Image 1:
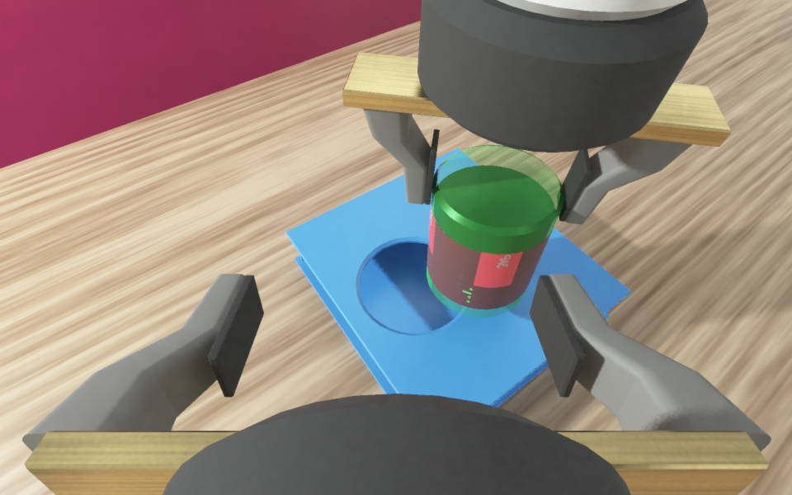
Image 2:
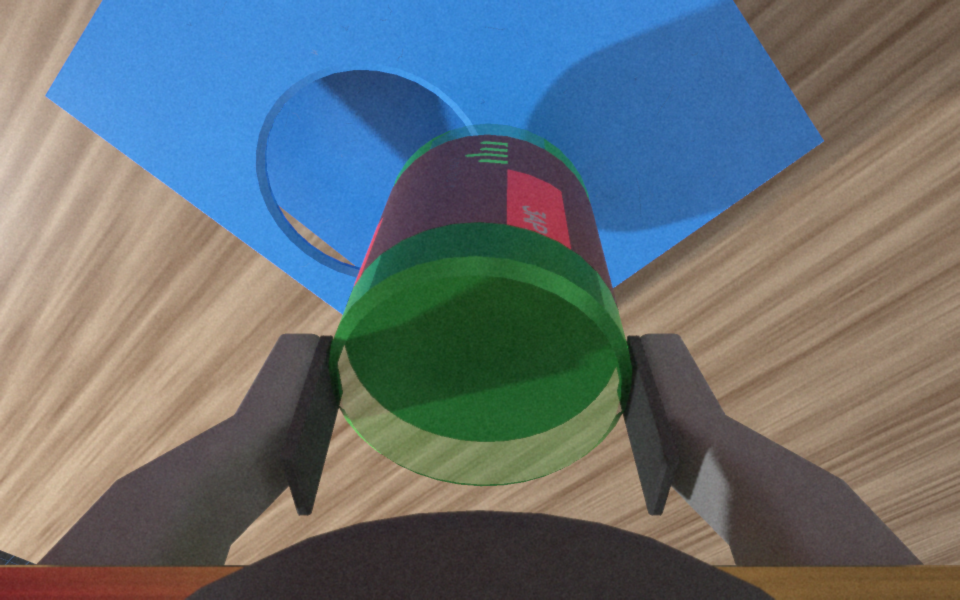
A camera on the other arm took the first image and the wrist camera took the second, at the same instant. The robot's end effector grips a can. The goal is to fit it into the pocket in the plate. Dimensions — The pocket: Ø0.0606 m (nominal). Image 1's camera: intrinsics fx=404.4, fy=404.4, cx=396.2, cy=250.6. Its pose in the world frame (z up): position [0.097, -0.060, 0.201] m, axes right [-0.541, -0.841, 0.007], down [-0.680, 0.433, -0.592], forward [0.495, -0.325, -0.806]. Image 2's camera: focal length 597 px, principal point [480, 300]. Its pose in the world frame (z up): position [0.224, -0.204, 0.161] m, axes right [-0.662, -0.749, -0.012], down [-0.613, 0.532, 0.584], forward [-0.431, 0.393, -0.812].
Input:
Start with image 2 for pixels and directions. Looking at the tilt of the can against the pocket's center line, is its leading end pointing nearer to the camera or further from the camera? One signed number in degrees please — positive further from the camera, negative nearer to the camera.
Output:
1

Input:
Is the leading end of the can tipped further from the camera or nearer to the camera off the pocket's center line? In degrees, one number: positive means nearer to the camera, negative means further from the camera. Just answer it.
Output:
-1

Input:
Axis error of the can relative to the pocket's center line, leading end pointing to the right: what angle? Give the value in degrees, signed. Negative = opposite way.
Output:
2

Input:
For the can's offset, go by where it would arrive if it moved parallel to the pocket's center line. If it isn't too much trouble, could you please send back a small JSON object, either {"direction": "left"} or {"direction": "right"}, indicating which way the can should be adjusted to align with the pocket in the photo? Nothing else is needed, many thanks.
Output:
{"direction": "left"}

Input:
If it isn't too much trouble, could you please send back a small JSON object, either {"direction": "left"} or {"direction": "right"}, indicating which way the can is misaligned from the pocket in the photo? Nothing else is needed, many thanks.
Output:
{"direction": "right"}

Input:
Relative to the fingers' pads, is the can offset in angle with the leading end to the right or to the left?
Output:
right
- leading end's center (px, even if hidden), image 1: [475, 275]
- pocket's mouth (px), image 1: [413, 282]
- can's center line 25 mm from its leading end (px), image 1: [483, 245]
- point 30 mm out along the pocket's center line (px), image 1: [416, 250]
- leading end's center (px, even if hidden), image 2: [489, 220]
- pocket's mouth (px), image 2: [374, 184]
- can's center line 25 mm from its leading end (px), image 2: [486, 271]
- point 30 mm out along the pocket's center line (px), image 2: [354, 238]
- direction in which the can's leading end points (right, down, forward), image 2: [0.04, -0.56, 0.82]
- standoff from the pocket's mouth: 17.2 mm
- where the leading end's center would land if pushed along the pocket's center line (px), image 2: [489, 190]
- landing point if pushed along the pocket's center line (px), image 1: [470, 292]
